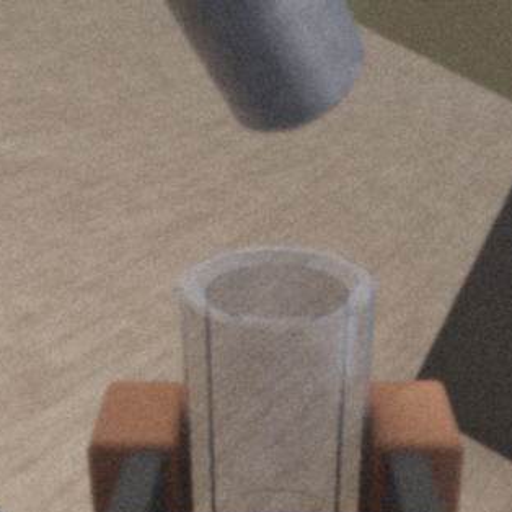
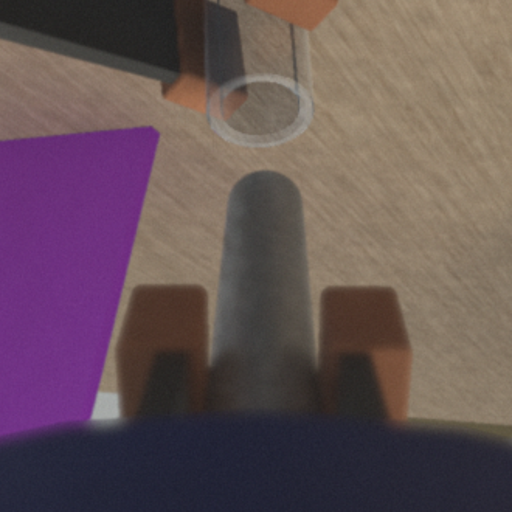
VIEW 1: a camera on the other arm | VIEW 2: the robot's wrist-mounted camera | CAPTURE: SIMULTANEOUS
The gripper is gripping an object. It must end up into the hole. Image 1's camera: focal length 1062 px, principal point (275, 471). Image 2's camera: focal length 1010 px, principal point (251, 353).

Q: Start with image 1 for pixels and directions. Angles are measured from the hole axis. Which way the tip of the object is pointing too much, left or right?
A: It points too much to the right.

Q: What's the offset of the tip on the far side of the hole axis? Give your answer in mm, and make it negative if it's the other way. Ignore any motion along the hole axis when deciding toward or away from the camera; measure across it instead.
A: 1.6

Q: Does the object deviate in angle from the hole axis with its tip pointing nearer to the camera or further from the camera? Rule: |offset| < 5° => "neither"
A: further

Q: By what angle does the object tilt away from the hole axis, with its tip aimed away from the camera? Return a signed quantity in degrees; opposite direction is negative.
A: 24
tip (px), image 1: (302, 87)
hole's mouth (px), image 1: (276, 281)
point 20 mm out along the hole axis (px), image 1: (278, 75)
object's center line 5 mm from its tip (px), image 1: (279, 44)
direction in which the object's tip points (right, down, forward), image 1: [0.43, 0.50, 0.76]
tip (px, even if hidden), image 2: (265, 204)
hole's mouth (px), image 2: (260, 113)
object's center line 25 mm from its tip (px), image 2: (264, 258)
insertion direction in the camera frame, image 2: [-0.04, -0.88, 0.47]
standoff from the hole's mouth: 18.6 mm
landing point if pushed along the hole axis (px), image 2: (260, 123)
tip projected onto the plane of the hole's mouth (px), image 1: (298, 275)
